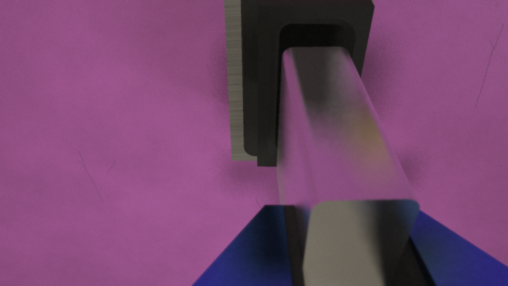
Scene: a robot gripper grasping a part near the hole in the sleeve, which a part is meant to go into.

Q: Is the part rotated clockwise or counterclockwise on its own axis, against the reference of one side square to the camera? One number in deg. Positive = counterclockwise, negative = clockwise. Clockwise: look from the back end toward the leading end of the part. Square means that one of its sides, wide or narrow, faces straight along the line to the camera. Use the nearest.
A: -15
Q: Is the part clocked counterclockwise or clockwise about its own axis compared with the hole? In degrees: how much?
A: 0°
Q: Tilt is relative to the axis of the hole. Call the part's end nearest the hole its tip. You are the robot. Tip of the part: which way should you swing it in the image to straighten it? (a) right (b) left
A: a
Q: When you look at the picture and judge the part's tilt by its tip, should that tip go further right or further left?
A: The tip should go further right.
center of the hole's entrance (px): [306, 98]
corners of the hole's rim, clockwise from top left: [280, 26], [348, 27], [328, 155], [274, 154]
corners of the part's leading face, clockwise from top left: [282, 47], [350, 46], [328, 174], [276, 175]
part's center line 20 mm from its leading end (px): [322, 179]
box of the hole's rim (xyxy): [274, 26, 348, 155]
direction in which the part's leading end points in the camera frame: [-0.03, -0.64, 0.77]
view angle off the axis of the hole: 34°
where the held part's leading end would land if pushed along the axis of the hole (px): [305, 96]
